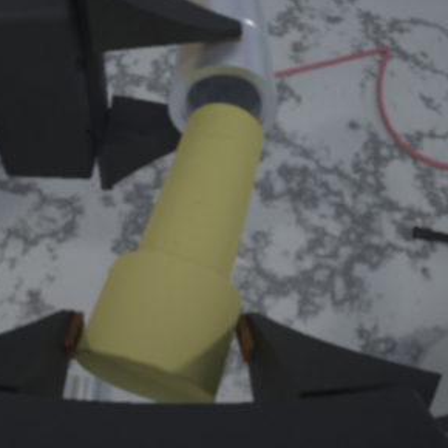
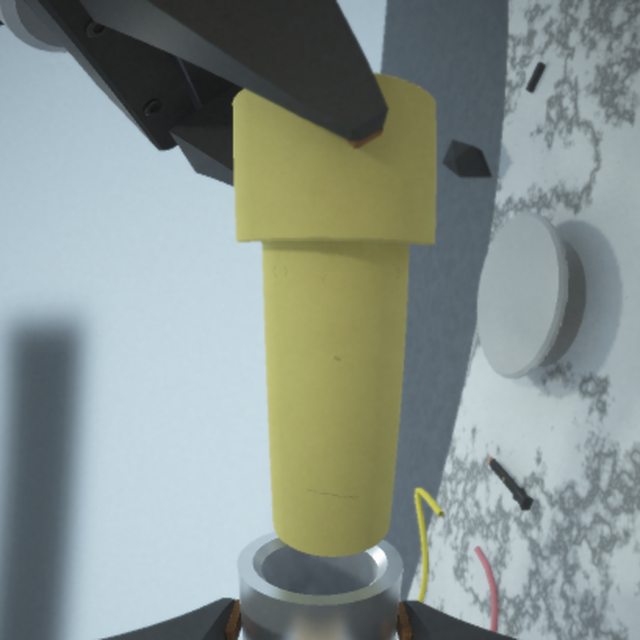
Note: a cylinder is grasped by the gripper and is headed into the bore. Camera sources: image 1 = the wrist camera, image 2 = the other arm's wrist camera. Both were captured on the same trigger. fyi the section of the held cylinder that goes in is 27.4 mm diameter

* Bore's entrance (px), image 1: (223, 109)
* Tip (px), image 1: (224, 134)
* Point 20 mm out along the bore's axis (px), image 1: (222, 149)
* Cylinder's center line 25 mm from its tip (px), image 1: (208, 187)
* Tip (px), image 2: (331, 520)
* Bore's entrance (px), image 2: (320, 559)
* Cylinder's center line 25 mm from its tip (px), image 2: (333, 420)
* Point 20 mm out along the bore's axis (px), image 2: (320, 480)
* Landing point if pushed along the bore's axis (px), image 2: (330, 557)
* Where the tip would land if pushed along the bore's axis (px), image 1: (225, 115)

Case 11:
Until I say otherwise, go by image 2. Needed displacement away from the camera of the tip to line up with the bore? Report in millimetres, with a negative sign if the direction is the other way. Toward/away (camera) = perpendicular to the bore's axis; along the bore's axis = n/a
-1

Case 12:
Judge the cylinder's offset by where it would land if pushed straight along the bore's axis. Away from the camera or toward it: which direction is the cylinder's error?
Away from the camera.

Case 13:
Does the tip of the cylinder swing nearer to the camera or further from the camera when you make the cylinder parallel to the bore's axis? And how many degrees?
Nearer, 11 degrees

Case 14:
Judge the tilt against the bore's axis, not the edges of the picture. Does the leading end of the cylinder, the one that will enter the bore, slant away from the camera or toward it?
away
